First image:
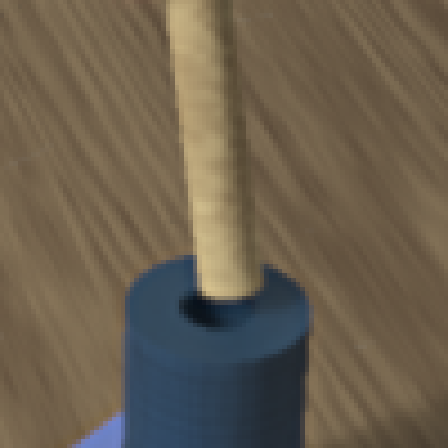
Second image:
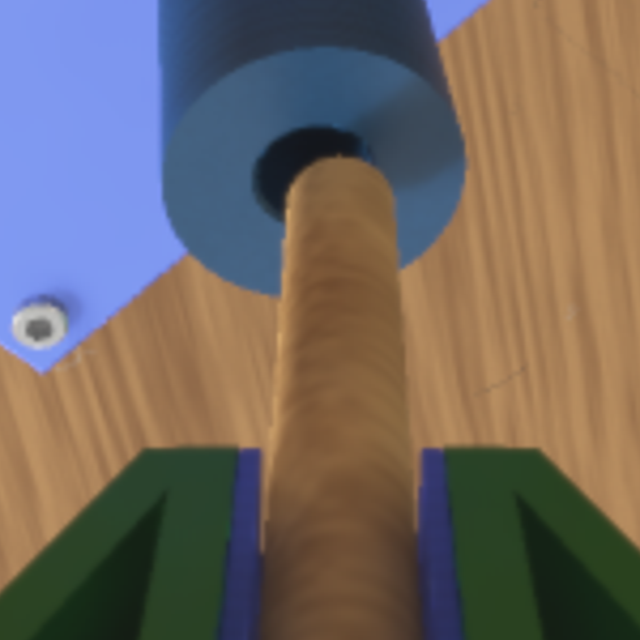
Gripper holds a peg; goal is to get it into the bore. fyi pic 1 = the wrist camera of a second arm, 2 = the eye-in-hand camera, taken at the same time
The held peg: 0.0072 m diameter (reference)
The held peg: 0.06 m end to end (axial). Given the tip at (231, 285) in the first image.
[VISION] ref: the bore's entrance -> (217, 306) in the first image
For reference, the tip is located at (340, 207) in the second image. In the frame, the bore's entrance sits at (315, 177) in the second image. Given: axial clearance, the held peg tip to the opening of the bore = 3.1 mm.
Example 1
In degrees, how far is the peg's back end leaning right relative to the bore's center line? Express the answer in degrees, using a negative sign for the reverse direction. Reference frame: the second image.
-4
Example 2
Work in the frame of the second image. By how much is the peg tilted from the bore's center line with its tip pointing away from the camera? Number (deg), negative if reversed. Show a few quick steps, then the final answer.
If it were straight, the peg would be seen about 39° from end-on
It's seen about 25° from end-on
Its back end leans 39 - 25 = 14° towards the camera, so its tip points away from the camera
Final answer: 14
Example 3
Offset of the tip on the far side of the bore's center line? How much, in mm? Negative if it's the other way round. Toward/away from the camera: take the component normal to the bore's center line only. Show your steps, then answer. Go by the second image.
The second image: tip at (340, 207), bore at (315, 177)
The first image: tip at (231, 285), bore at (217, 306)
Let g be the gap along the axis, d the offset away from the second image's camera, and s the offset to the right in the second image
s ≈ 1.4 mm
In the second image it looks 2.2 mm out along the axis: 0.62 g + 0.79 d - 0.01 s = 2.2
In the first image it looks 2.5 mm out along the axis: 0.81 g - 0.56 d + 0.18 s = 2.5
Solving: g = 3.1 mm, d = 0.4 mm
Final answer: 0.4
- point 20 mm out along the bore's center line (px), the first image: (223, 159)
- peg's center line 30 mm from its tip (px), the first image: (202, 35)
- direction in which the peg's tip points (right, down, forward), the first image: [0.15, 0.95, 0.26]
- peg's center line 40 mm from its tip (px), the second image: (340, 603)
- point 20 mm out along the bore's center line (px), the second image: (346, 393)
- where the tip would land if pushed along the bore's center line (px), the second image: (336, 178)
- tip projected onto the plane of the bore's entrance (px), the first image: (230, 307)
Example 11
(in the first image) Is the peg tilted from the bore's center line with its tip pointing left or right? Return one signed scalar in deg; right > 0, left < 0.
8
